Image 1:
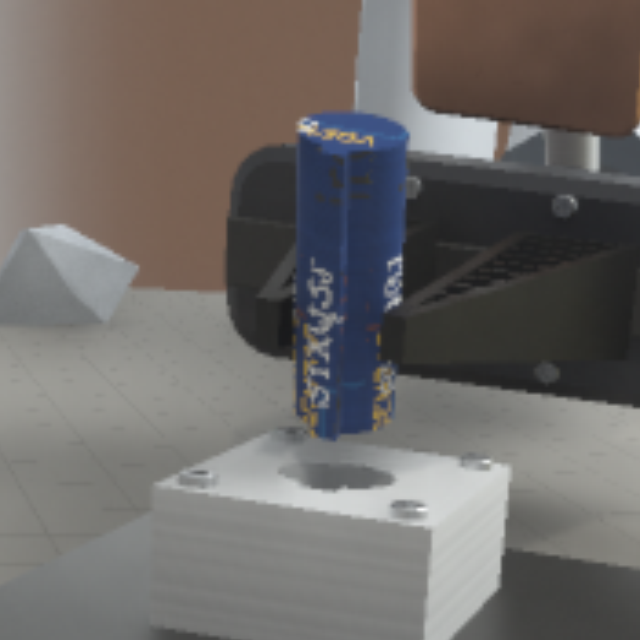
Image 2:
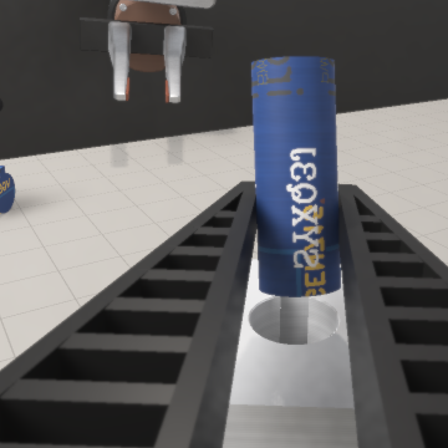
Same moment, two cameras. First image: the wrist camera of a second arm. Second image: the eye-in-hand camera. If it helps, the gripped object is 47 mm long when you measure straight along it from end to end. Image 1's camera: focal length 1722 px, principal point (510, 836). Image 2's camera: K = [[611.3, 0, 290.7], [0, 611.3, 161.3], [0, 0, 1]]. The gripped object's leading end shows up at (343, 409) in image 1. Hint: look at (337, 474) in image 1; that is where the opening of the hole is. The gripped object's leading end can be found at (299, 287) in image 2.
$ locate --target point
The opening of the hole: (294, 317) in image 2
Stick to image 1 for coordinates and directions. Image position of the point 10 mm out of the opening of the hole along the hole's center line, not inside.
(341, 416)

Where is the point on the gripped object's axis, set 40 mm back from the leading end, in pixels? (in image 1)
(351, 176)

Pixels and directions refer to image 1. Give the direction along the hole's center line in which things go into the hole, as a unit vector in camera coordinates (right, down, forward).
[-0.10, 0.91, 0.39]

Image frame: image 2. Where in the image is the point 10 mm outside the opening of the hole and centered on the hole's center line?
(295, 277)

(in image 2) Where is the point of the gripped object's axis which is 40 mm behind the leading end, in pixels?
(293, 96)

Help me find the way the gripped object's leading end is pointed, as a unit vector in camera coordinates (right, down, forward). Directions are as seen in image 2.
[0.03, 1.00, 0.02]

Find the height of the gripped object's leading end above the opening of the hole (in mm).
10.3 mm

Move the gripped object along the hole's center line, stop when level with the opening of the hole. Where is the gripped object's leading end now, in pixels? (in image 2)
(298, 329)

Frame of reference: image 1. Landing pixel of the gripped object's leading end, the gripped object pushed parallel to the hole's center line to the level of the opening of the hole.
(340, 469)

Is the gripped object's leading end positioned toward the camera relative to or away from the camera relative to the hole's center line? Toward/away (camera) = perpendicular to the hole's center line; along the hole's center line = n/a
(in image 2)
Toward

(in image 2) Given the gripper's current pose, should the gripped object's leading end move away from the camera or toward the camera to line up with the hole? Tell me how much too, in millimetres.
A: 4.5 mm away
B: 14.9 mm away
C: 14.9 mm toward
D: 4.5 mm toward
A

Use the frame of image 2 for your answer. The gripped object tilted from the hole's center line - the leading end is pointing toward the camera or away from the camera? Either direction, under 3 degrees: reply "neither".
Toward

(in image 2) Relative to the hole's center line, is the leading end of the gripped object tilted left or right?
Right

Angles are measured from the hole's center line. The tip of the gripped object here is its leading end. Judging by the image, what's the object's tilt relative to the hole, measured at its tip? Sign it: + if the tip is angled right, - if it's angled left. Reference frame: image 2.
4°

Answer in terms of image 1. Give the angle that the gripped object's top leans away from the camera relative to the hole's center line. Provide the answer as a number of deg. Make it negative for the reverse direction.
-17

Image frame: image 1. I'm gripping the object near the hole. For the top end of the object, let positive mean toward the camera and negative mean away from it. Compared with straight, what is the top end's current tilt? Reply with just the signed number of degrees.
17
